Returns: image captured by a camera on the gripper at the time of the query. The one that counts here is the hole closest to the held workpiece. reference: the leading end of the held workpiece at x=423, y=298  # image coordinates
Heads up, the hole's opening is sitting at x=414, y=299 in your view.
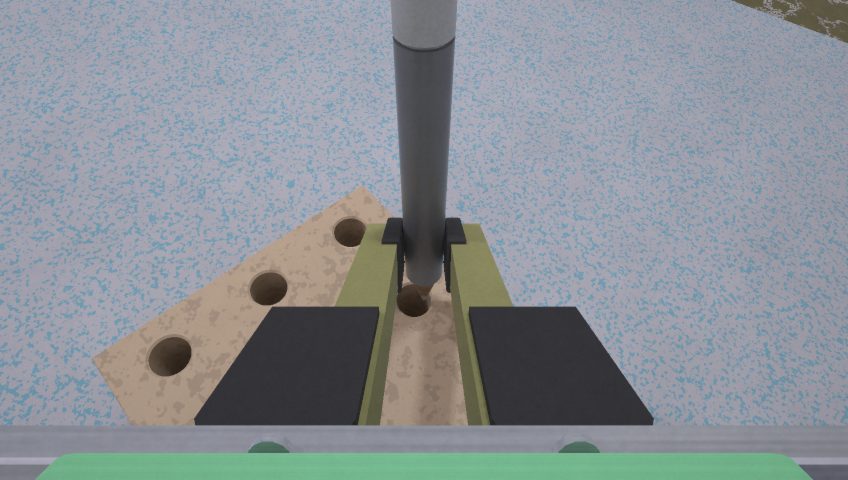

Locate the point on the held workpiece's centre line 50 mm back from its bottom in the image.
x=423, y=211
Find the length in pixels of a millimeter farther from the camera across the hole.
2.4
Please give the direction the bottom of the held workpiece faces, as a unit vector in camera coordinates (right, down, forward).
[0.00, 0.63, 0.78]
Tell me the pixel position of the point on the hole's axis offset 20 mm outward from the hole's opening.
x=419, y=278
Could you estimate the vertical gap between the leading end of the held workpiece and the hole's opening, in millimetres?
1 mm
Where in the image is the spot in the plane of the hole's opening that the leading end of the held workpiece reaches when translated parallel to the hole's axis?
x=423, y=300
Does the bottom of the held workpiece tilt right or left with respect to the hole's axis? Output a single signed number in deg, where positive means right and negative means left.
9
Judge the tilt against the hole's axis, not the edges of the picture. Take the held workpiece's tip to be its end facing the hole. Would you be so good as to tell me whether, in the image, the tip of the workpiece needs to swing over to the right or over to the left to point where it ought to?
It needs to swing 9° over to the left.
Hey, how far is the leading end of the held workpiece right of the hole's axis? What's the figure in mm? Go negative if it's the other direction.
4
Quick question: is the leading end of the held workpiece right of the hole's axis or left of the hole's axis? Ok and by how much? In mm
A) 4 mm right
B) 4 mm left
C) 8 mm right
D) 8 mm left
A
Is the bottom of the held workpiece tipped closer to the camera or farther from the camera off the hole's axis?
Closer
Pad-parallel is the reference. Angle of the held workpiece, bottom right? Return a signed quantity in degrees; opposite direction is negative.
0
